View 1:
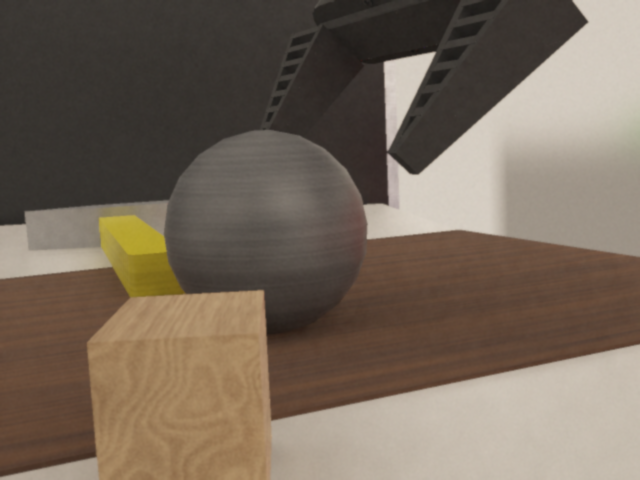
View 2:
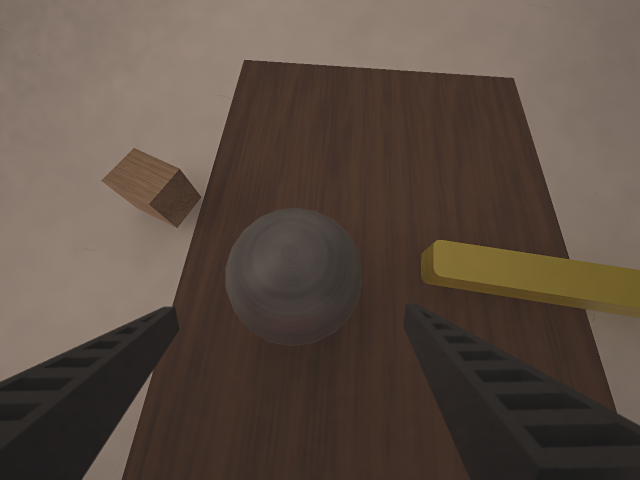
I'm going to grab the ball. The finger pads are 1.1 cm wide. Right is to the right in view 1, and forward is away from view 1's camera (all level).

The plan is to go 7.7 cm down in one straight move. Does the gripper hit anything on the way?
Yes.
